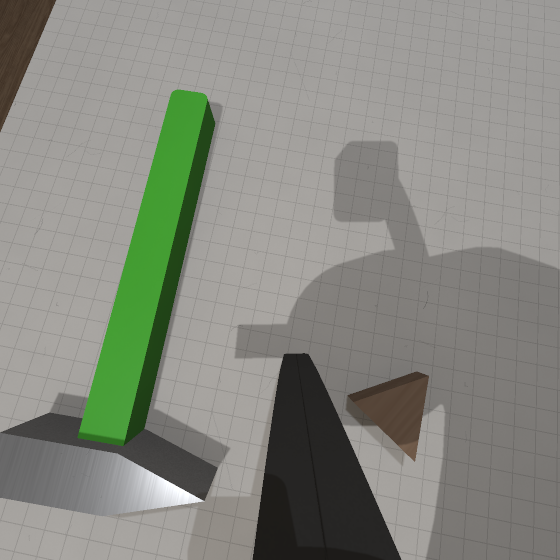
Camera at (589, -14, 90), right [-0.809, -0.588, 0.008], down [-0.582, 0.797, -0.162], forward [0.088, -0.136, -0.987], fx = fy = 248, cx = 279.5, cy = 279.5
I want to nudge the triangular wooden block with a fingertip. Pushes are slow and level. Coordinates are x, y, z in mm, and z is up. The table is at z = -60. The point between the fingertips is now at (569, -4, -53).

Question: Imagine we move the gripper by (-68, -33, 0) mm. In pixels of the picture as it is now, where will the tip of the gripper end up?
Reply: (431, 380)

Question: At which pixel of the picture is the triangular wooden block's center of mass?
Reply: (393, 408)

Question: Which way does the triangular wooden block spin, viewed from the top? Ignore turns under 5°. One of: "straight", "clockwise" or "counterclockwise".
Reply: clockwise

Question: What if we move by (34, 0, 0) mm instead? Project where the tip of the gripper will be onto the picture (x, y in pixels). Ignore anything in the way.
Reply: (248, 320)

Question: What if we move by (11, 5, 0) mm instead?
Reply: (275, 351)
